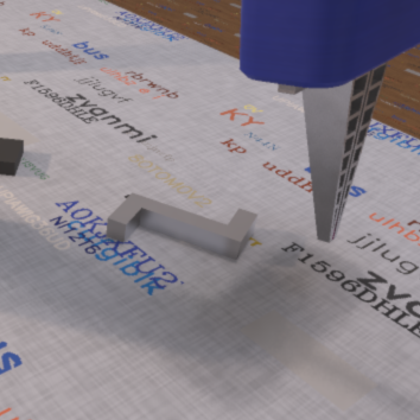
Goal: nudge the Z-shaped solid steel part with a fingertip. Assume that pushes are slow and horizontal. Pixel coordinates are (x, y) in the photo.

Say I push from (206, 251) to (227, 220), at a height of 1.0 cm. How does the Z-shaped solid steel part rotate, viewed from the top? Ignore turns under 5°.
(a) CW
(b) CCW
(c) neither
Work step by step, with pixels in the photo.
In the photo, it goes mostly up.
The center of mass is at (182, 225). Projected to the push's height, it's at (183, 221).
The push's line passes right of the center of mass.
Pushing up, right of the center of mass, turns it counterclockwise.
Answer: b
